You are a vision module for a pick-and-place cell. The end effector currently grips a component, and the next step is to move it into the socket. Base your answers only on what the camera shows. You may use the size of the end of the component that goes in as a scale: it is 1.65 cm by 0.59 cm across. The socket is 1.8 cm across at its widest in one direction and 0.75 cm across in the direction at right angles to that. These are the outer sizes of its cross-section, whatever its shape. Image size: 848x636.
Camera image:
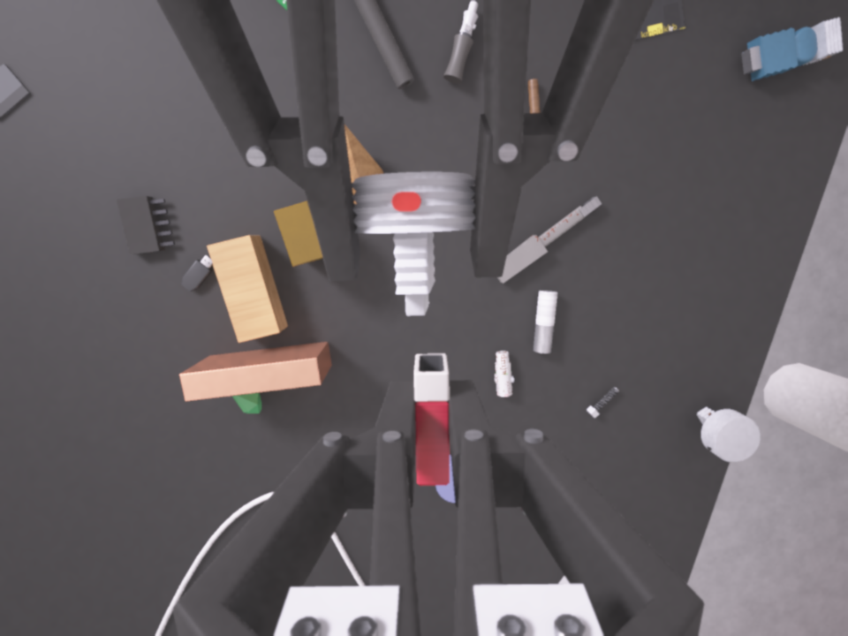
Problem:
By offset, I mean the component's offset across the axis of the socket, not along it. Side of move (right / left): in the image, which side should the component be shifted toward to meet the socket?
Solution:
Right

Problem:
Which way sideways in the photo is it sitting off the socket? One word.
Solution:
left

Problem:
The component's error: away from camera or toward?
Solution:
Away from the camera.

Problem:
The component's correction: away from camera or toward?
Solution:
Toward the camera.
